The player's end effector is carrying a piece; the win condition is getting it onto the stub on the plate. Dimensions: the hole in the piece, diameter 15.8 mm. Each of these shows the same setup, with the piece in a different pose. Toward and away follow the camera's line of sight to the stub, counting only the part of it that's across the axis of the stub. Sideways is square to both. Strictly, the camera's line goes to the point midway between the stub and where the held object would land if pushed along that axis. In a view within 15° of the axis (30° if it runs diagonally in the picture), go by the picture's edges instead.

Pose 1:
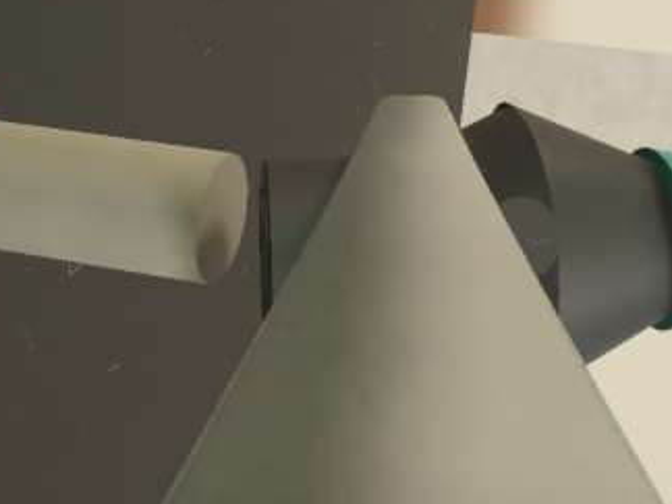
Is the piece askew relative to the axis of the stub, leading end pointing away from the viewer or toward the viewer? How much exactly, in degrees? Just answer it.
toward, 21 deg
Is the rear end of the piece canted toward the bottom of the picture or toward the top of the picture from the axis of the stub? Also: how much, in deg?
up, 12 deg
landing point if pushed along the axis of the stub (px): (201, 250)

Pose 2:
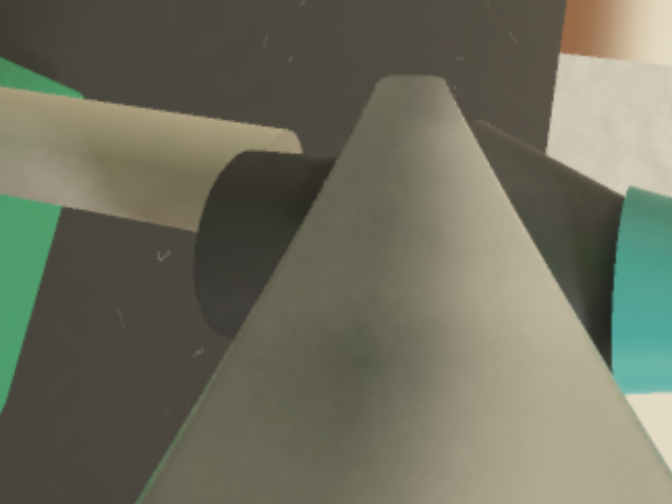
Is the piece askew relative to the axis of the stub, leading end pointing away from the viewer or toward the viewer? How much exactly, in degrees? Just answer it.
away, 3 deg
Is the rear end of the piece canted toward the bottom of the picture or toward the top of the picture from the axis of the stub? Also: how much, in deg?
up, 4 deg
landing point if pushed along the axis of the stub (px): (234, 240)

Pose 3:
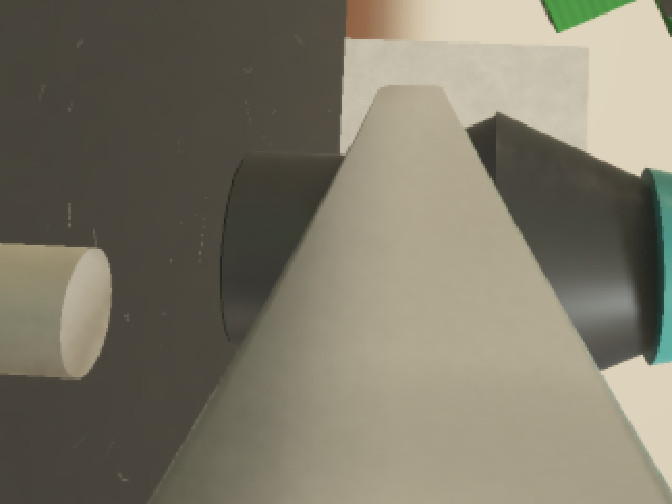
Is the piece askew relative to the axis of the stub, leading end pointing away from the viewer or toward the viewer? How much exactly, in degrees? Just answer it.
0 deg
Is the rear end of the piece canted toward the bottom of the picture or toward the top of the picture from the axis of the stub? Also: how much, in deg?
0 deg
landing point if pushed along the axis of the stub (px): (76, 239)

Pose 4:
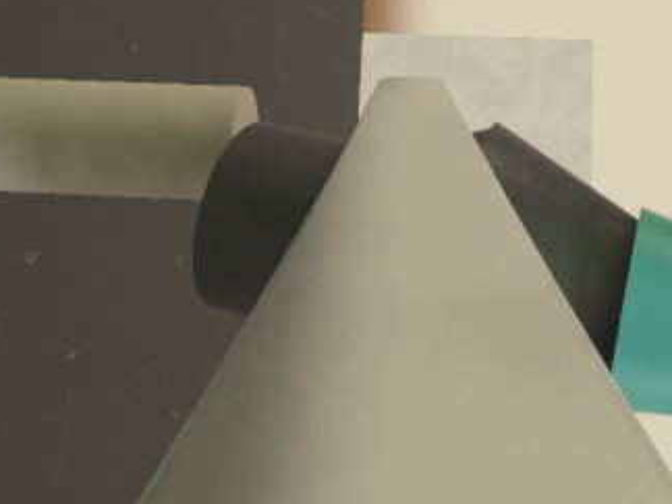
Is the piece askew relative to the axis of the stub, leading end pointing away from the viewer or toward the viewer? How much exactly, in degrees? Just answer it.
away, 10 deg
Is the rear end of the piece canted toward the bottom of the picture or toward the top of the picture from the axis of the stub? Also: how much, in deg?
down, 10 deg
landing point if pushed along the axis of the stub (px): (215, 212)

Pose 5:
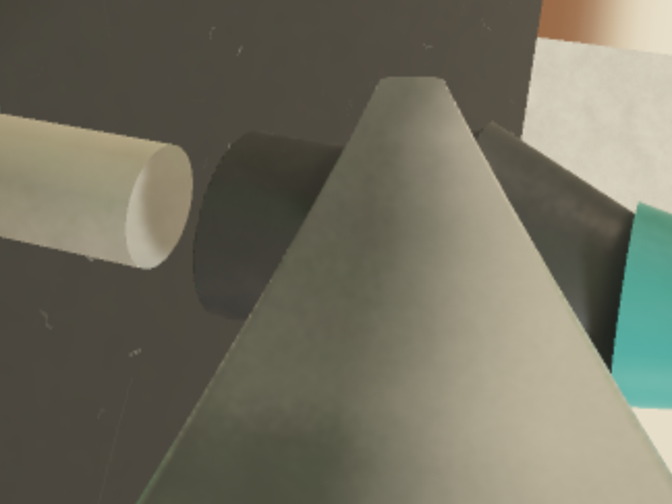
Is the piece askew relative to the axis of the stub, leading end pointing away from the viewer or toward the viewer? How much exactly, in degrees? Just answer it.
0 deg
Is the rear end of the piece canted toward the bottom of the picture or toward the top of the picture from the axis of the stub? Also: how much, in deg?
0 deg
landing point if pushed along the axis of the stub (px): (161, 206)

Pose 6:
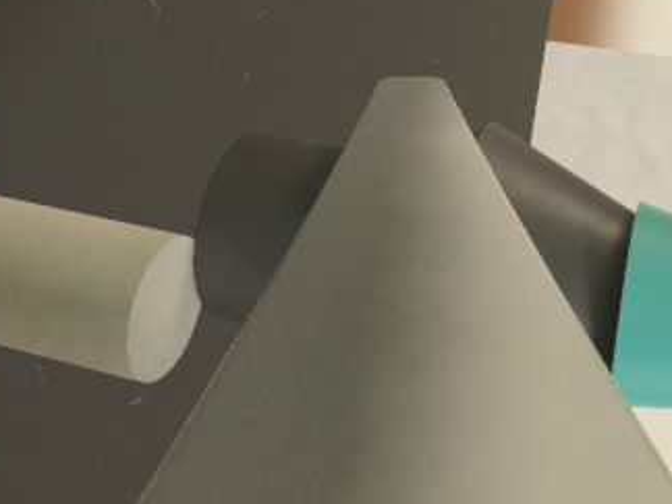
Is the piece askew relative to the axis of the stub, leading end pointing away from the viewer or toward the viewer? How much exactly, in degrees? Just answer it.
0 deg
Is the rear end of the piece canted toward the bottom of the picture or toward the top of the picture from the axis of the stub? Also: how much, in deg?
0 deg
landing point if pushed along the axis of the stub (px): (237, 222)

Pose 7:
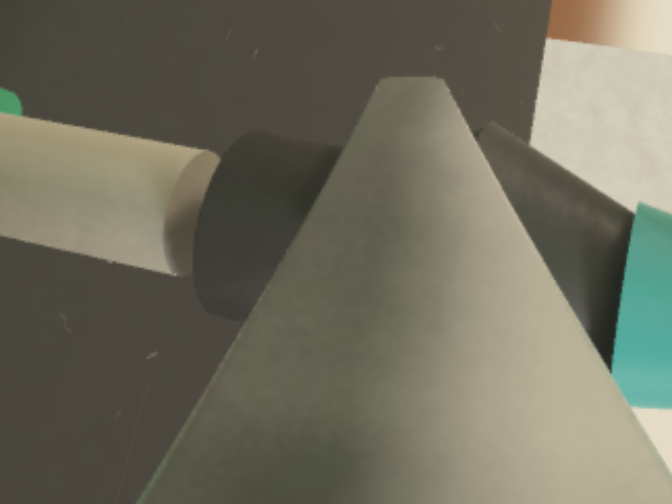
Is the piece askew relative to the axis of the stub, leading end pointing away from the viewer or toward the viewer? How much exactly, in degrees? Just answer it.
0 deg
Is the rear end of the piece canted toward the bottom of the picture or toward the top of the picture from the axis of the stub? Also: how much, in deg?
0 deg
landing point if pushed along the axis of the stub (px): (196, 213)

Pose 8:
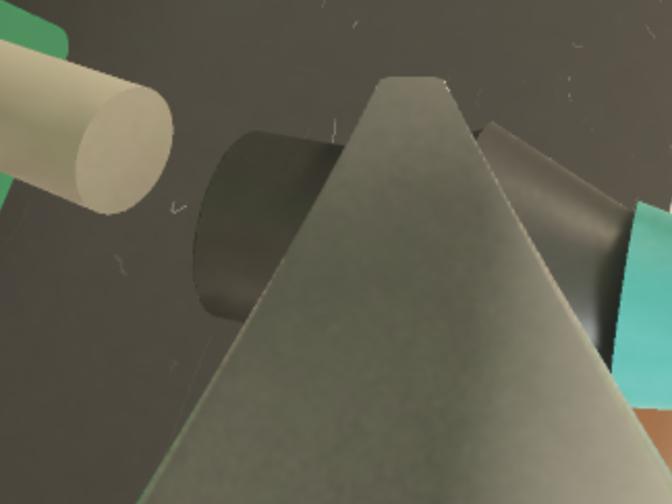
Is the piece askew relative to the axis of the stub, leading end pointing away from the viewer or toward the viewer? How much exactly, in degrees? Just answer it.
toward, 9 deg
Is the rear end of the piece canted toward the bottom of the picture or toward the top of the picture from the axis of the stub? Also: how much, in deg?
up, 8 deg
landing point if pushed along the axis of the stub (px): (170, 195)
